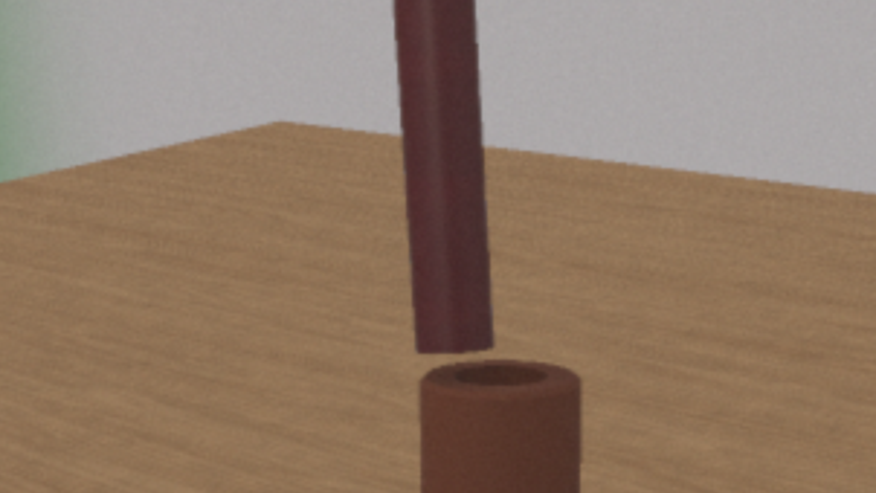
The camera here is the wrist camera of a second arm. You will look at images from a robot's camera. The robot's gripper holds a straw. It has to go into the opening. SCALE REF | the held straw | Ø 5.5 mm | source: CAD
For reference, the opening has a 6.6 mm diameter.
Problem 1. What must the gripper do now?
Swing the straw's rear end 3° right and 5° towards the camera, pivoting on its tip. Shift the straw 3 mm right. Then guide it straight in.
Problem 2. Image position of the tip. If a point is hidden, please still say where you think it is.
(455, 349)
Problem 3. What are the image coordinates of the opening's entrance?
(500, 375)
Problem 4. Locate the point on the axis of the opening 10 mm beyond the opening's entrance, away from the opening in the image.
(500, 231)
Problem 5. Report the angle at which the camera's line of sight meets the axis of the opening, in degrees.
78°
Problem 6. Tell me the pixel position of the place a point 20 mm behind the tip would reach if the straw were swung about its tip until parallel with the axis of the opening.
(452, 49)
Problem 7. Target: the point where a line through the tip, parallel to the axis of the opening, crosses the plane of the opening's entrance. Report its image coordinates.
(455, 376)
